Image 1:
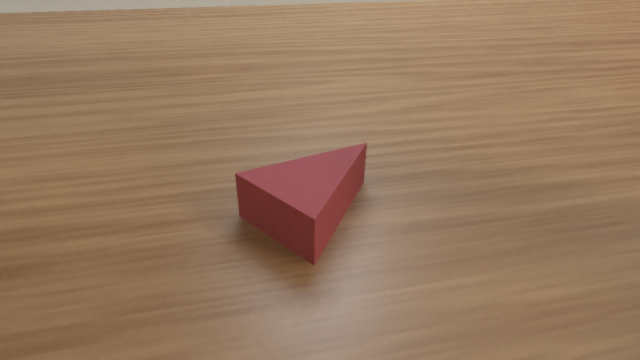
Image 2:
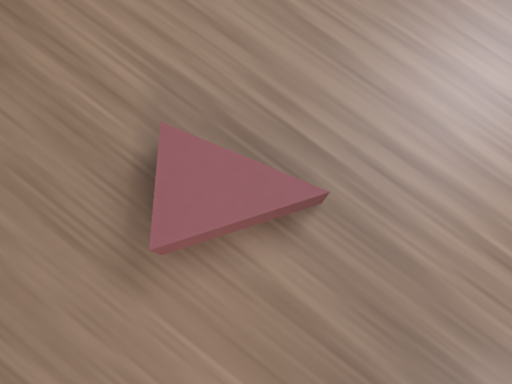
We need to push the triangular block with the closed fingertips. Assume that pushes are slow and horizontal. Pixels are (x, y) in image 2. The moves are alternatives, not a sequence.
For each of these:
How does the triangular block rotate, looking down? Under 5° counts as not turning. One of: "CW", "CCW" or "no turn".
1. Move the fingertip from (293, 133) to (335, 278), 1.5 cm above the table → CW
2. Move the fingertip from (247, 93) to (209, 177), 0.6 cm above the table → CCW
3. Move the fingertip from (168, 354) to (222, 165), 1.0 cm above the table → CW
